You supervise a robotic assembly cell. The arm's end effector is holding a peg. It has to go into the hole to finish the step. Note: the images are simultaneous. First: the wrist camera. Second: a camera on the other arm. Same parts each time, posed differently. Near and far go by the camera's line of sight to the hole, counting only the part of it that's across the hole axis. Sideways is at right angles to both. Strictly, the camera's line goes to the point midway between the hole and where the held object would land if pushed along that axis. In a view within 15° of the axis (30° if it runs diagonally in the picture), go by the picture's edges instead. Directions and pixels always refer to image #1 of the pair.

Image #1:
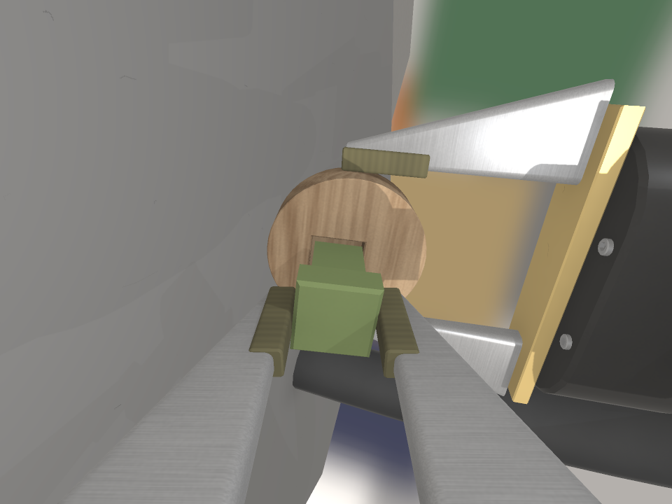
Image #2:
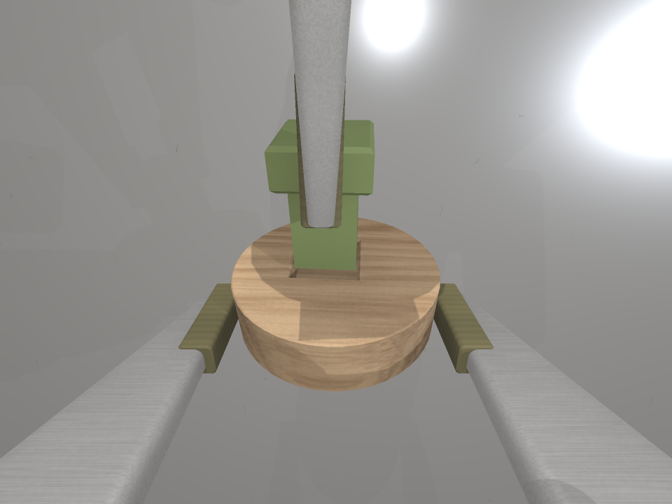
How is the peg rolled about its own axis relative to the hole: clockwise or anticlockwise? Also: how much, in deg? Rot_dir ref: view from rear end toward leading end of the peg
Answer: 0 degrees
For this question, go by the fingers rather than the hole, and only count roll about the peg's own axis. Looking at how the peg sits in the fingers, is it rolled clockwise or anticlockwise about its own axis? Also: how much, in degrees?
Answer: Clockwise, 7 degrees
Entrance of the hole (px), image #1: (335, 263)

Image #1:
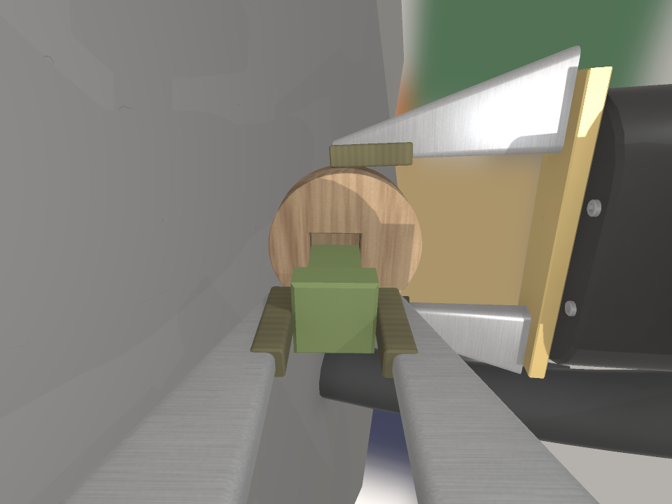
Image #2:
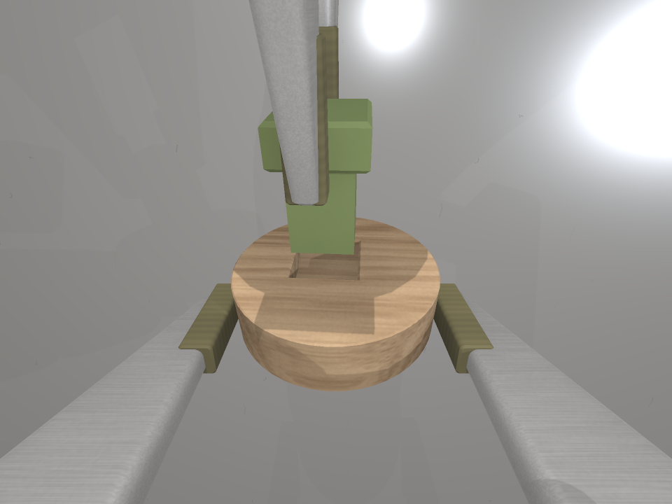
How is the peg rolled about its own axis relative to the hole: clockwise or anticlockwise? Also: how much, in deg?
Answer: 0 degrees
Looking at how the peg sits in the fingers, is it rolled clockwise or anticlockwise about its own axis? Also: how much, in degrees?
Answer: 0 degrees
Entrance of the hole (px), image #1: (335, 257)

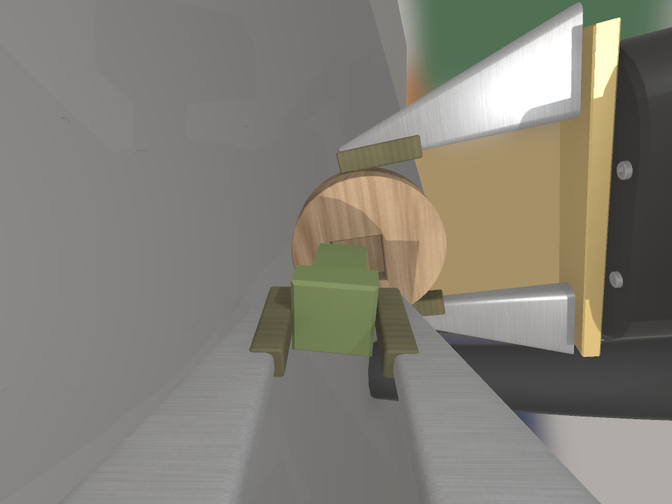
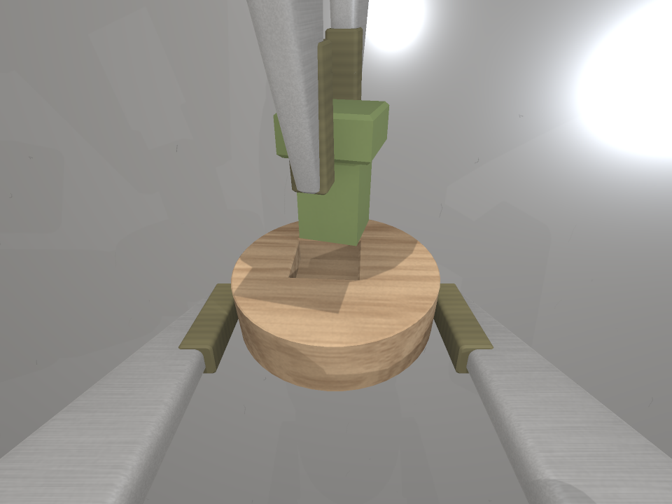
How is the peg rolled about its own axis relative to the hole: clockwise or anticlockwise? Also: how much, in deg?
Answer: Clockwise, 12 degrees
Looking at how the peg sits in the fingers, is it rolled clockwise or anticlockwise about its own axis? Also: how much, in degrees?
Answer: Clockwise, 1 degree
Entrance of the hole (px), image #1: (359, 262)

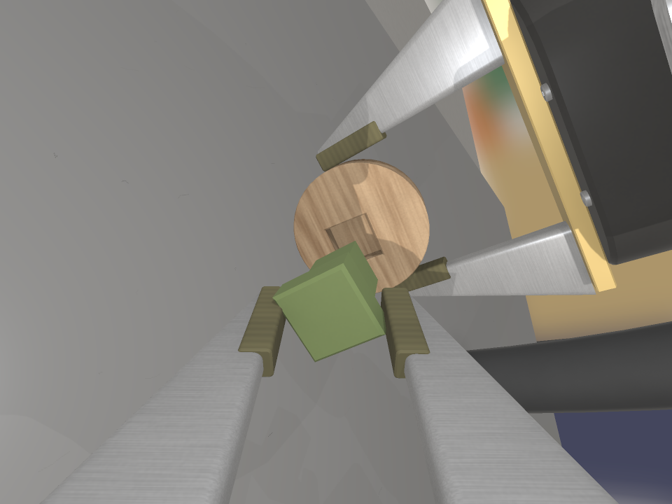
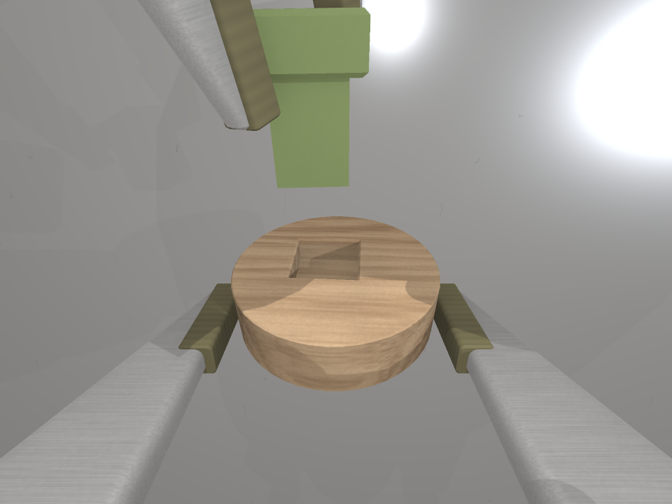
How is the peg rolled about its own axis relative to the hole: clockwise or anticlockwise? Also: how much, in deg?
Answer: Anticlockwise, 6 degrees
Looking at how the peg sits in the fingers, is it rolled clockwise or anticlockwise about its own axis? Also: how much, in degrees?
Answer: Anticlockwise, 31 degrees
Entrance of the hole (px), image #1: (353, 242)

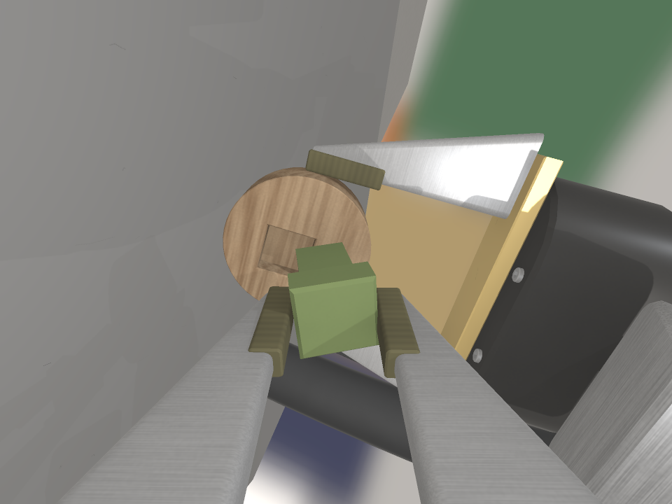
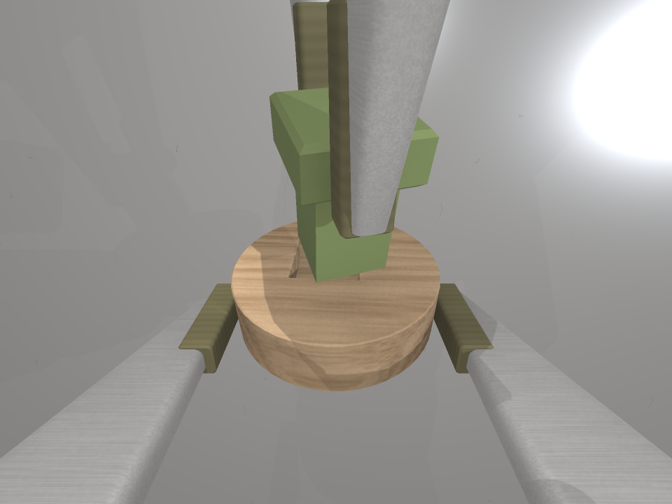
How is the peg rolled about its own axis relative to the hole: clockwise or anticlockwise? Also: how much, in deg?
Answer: Anticlockwise, 23 degrees
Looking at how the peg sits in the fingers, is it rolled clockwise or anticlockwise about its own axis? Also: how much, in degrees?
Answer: Anticlockwise, 6 degrees
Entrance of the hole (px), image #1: (285, 254)
